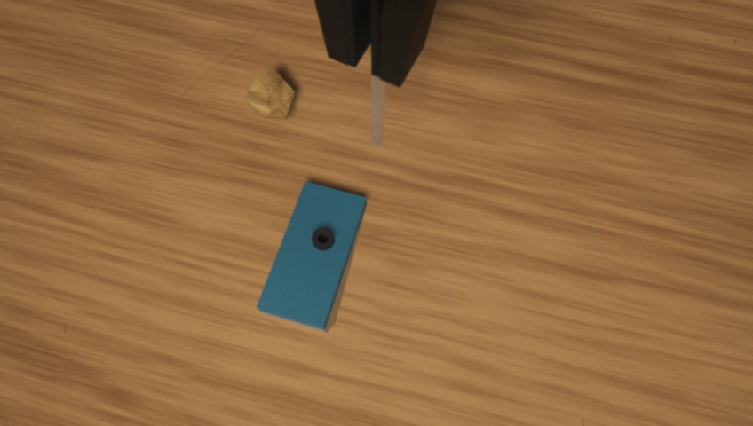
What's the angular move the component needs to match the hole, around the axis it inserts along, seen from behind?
10.4 degrees counterclockwise

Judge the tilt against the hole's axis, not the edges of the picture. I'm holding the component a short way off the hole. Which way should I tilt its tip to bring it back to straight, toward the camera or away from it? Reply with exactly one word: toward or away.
away

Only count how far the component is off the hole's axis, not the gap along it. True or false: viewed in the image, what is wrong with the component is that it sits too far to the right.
True

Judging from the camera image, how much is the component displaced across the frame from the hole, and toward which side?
25.8 mm toward the right
